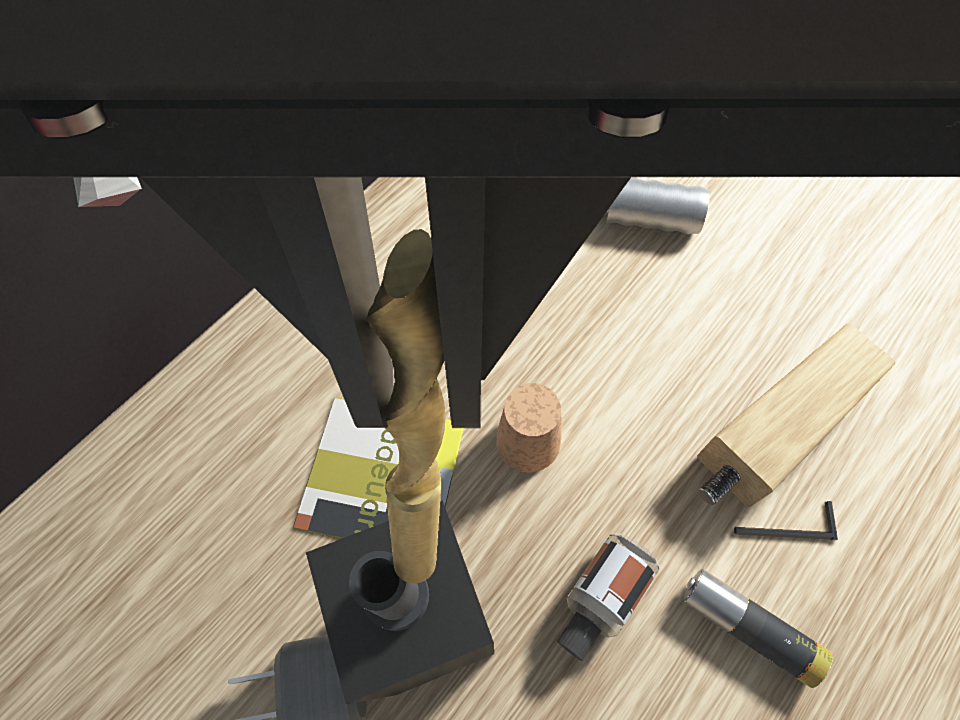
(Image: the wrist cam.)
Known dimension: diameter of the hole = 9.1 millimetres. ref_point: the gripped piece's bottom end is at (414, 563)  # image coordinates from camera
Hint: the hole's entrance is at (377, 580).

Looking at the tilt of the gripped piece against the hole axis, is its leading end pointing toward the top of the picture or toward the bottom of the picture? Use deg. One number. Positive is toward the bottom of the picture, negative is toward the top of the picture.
8
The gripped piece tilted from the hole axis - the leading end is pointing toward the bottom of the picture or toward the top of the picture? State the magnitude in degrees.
down, 8°
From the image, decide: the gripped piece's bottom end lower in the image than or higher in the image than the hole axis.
higher
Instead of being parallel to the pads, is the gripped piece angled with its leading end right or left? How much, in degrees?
left, 5°
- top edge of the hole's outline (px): (379, 557)
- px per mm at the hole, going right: 4.8
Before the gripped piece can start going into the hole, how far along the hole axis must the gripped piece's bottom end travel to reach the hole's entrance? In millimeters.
Can't tell exactly from nearly end-on: roughly 0 to 5 mm. A look from the side would settle it.
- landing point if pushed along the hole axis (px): (415, 564)
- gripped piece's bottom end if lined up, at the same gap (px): (376, 579)
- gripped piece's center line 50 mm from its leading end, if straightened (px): (376, 509)
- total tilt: 10°
